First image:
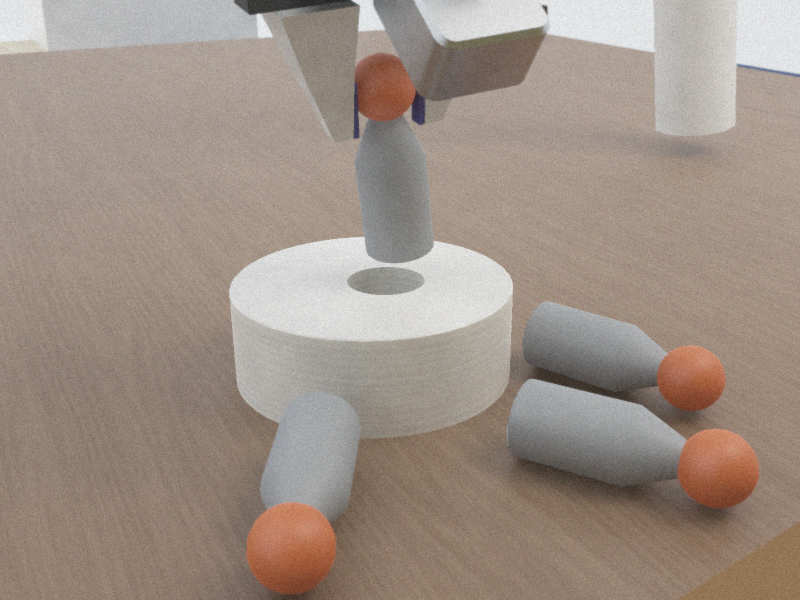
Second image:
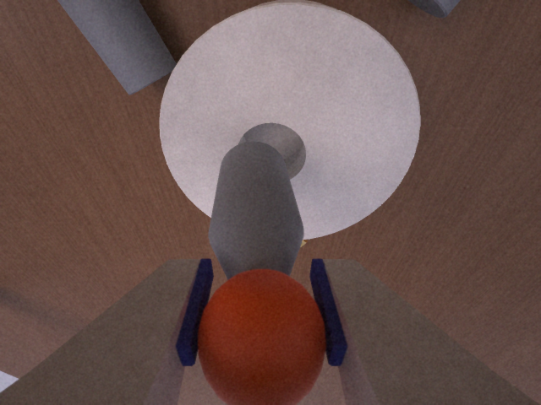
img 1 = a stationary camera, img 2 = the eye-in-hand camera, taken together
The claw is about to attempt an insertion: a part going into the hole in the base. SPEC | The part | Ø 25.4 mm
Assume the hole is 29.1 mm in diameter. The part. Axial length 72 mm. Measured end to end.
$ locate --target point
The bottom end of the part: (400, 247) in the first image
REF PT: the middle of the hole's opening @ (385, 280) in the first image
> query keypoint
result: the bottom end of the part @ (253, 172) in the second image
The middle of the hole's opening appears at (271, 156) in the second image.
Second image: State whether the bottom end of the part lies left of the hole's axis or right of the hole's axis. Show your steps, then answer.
Leading end at (253, 172), hole at (271, 156)
Gap along the axis ≈ 11.9 mm
Pushed straight in, it lands at (256, 156)
Its miss has a component of 14.4 px left
Scale that way ≈ 2.37 px/mm
Offset = 14.4 / 2.37 = 6.1 mm
So: left
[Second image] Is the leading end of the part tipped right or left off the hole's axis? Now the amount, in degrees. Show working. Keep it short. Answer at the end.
Leading end at (253, 172)
50 mm back along its center line: (259, 281)
If it were straight, that would be at (228, 292)
The difference has a component of 28.6 px right
At about 4.42 px/mm, that's 28.6 / 4.42 = 6.5 mm
Its rear end leans asin(6.5 / 50) = 7° that way, so its leading end points left
So: 7 degrees left
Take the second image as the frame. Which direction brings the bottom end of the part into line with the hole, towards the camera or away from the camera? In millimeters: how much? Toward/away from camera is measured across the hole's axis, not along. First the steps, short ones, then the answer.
The second image: leading end at (253, 172), hole at (271, 156)
The first image: leading end at (400, 247), hole at (385, 280)
Let g be the gap along the axis, d the offset away from the second image's camera, and s the offset to the right in the second image
s ≈ -6.1 mm
In the second image it looks 6.8 mm out along the axis: 0.51 g + 0.86 d + 0.05 s = 6.8
In the first image it looks 12.2 mm out along the axis: 0.93 g + 0.35 d - 0.1 s = 12.2
Solving: g = 12.0 mm, d = 1.1 mm
So: 1.1 mm towards
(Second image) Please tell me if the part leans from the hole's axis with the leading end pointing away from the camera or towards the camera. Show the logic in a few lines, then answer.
If it were straight, the part would be seen about 35° from end-on
It's seen about 29° from end-on
Its rear end leans 35 - 29 = 6° towards the camera, so its leading end points away from the camera
So: away
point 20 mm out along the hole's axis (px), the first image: (385, 229)
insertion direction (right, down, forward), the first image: [0.01, 0.92, 0.38]
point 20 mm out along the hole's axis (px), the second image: (267, 184)
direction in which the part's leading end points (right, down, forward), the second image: [-0.05, -0.58, 0.81]
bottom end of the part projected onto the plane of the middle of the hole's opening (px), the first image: (400, 277)
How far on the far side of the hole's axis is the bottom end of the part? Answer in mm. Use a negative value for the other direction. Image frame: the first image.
3.0
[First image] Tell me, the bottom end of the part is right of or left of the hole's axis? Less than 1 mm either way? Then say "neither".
right
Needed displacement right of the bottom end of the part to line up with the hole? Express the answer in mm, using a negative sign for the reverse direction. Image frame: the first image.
-5.4
